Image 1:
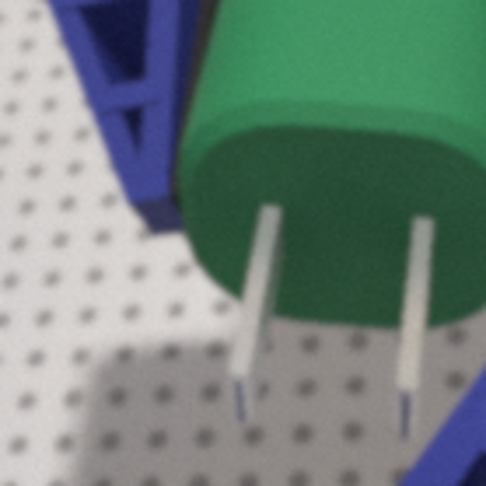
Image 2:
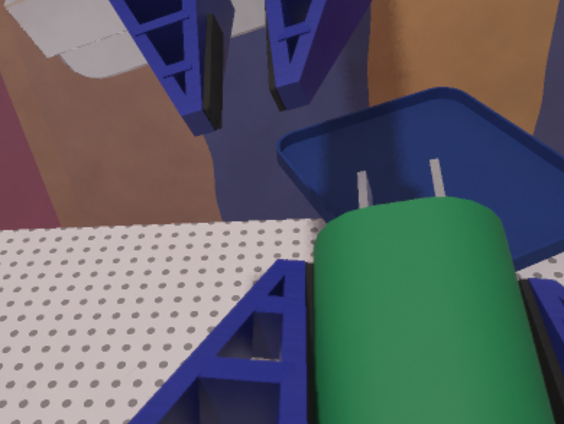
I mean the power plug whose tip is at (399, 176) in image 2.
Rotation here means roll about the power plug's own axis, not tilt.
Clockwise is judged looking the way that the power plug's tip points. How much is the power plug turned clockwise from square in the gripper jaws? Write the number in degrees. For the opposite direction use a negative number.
-19
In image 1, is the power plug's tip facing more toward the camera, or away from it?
Toward
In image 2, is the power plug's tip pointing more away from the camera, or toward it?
Away
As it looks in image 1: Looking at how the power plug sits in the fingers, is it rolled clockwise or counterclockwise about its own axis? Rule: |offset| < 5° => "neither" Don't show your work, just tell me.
Clockwise
